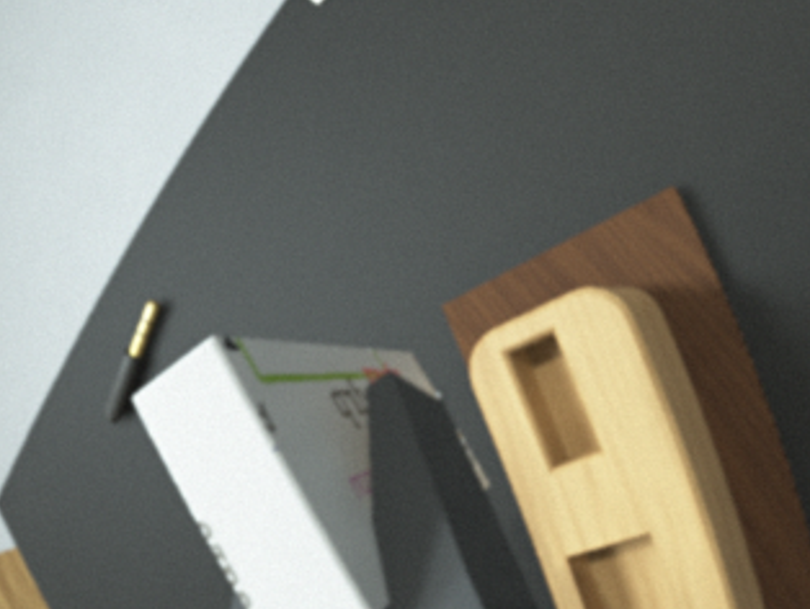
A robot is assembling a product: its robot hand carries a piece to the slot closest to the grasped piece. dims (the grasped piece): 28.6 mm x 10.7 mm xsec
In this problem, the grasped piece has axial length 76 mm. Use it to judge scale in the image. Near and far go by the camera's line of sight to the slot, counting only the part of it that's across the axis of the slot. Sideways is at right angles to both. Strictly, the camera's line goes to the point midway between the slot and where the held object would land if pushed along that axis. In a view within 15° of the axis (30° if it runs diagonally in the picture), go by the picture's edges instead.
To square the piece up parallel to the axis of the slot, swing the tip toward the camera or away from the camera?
Toward
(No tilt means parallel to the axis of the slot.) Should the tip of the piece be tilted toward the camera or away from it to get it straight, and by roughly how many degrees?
Toward the camera, 18°
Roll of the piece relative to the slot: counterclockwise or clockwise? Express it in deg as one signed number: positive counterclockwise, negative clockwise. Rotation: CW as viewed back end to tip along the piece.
9
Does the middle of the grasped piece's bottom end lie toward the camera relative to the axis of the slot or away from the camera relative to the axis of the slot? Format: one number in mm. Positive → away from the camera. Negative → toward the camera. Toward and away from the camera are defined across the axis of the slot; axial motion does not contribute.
5.7
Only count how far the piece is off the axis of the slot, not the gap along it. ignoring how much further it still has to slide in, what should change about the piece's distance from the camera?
make it closer
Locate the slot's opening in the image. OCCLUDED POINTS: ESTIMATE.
[553, 401]
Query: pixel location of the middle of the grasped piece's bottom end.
[427, 432]
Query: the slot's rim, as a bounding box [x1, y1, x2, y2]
[505, 331, 601, 470]
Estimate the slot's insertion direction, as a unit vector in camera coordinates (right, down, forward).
[0.61, -0.15, 0.78]
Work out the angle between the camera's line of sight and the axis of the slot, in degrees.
21
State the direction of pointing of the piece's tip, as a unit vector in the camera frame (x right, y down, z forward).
[0.36, -0.05, 0.93]
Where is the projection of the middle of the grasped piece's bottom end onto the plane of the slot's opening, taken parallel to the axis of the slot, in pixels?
[526, 392]
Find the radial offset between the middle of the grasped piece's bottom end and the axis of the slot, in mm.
7.4
